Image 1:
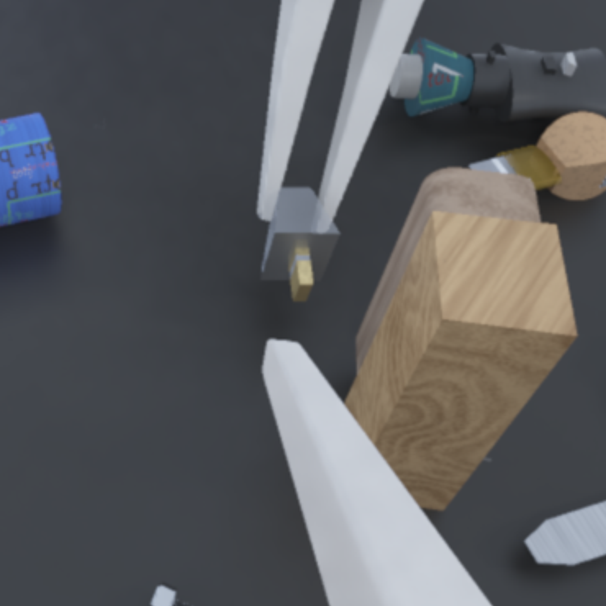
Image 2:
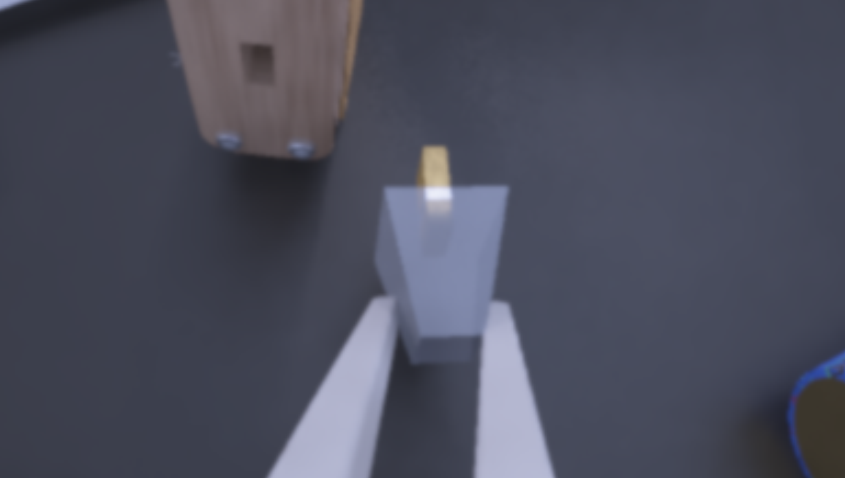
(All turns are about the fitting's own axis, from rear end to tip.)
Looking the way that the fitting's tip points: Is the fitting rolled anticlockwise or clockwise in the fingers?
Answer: clockwise
